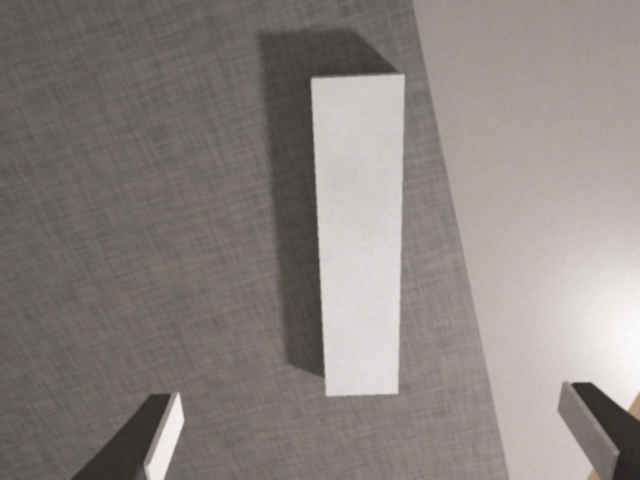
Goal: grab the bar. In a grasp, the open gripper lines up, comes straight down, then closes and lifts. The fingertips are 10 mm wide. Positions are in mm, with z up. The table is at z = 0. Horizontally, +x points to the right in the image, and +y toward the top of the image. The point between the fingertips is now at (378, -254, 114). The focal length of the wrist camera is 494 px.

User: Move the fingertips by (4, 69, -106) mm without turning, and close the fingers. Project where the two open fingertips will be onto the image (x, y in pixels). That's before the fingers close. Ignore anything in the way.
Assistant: (240, 89) and (481, 81)

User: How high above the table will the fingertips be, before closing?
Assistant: 7 mm

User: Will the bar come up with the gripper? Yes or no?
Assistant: Yes
